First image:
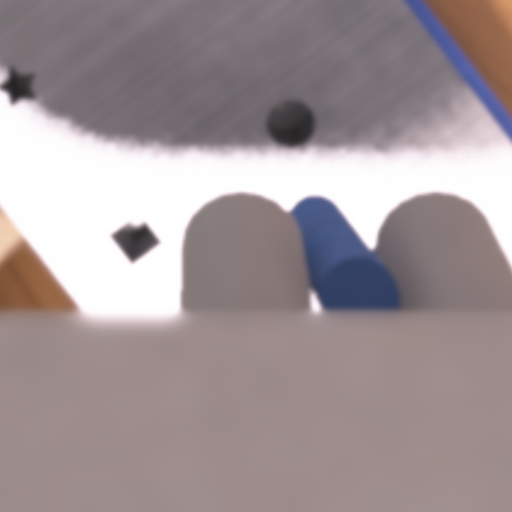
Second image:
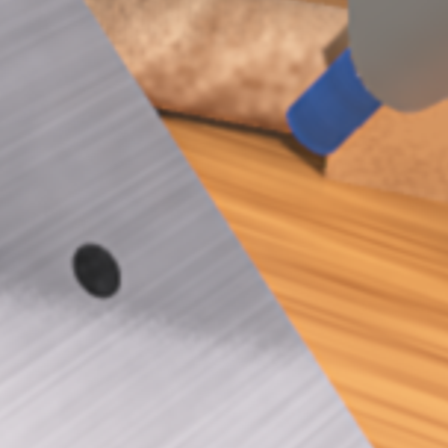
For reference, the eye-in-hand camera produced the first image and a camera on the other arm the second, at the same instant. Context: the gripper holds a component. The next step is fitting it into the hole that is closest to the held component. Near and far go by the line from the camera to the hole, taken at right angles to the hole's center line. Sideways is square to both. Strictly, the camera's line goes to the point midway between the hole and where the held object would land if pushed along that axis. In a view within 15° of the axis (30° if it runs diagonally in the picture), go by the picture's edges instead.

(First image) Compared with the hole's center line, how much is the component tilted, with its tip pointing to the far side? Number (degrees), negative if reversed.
11.9
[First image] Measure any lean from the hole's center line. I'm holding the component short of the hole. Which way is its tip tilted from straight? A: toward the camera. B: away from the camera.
B
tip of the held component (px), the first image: [315, 223]
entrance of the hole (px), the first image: [291, 123]
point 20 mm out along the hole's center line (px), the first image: [305, 179]
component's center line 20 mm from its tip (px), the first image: [339, 265]
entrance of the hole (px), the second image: [96, 270]
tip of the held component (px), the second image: [312, 129]
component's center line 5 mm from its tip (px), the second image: [349, 93]
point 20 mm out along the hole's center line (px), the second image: [222, 189]
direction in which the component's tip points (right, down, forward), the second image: [-0.49, 0.51, 0.70]
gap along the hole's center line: 32.6 mm
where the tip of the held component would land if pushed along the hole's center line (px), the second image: [95, 270]
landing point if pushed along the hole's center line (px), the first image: [289, 123]
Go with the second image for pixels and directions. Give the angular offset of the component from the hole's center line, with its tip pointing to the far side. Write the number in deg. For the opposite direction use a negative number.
-7.3
